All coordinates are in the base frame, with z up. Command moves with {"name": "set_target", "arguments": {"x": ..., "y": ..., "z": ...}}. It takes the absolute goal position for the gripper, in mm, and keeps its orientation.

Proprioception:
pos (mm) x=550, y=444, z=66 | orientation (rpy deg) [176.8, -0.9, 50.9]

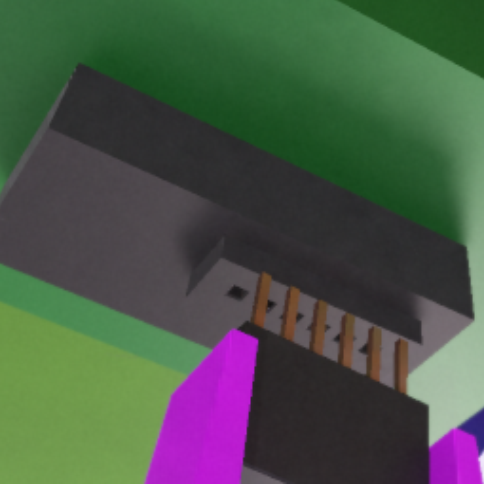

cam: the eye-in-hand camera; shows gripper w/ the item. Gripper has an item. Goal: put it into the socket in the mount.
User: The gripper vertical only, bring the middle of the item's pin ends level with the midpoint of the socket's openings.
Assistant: {"name": "set_target", "arguments": {"x": 550, "y": 444, "z": 63}}
